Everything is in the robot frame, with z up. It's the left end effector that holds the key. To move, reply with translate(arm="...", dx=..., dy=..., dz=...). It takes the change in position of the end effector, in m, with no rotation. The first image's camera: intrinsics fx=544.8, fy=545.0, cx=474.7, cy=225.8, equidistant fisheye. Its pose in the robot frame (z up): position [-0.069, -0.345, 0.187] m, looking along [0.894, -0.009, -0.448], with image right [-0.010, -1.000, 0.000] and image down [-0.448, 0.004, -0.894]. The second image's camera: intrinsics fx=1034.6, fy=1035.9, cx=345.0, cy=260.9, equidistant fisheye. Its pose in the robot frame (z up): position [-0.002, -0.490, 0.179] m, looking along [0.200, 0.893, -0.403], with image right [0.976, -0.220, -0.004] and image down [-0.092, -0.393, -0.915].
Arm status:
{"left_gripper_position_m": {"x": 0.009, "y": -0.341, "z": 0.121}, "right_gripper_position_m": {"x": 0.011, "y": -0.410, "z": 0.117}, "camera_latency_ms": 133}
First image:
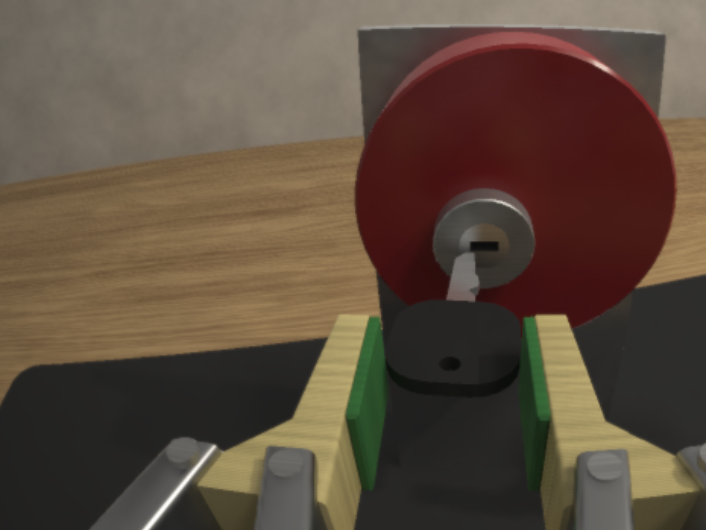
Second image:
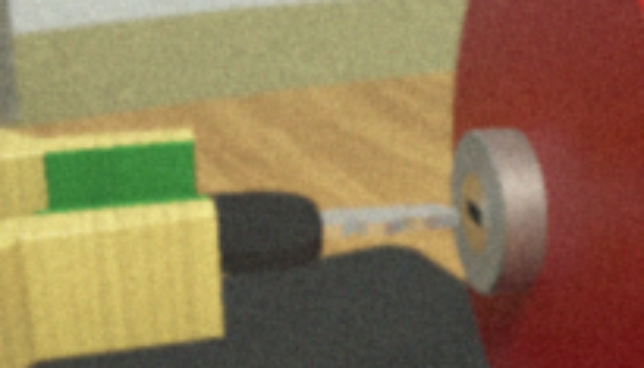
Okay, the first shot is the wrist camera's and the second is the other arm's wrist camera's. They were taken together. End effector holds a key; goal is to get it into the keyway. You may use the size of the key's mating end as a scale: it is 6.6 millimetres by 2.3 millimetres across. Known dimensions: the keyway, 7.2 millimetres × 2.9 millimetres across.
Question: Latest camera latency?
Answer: 133 ms

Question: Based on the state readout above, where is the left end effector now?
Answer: {"x": 0.009, "y": -0.341, "z": 0.121}

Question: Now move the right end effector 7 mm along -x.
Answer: translate(arm="right", dx=-0.007, dy=0.000, dz=0.000)
